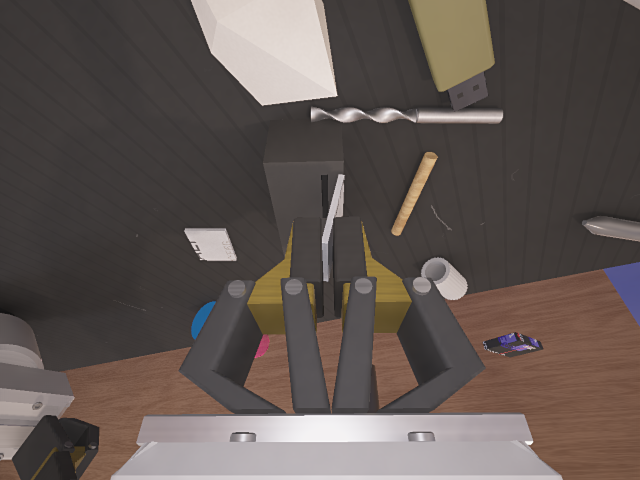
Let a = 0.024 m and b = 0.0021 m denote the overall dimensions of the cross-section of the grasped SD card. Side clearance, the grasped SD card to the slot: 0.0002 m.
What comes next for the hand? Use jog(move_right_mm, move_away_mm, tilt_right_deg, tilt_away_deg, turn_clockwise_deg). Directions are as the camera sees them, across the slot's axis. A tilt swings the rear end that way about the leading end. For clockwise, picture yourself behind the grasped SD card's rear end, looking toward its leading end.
jog(-6.4, 0.4, 12, 1, 0)
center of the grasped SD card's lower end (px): (340, 197)
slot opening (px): (325, 198)
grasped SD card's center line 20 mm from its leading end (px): (331, 236)
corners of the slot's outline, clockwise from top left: (321, 174), (327, 174), (328, 217), (322, 217)
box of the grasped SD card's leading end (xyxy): [337, 173, 344, 217]
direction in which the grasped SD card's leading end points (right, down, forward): [0.21, -0.78, 0.58]
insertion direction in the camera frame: [0.00, -0.80, 0.60]
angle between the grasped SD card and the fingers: 12°
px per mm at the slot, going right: 2.5
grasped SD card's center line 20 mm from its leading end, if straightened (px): (343, 237)
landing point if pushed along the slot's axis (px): (340, 196)
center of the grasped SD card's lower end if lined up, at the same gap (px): (325, 198)
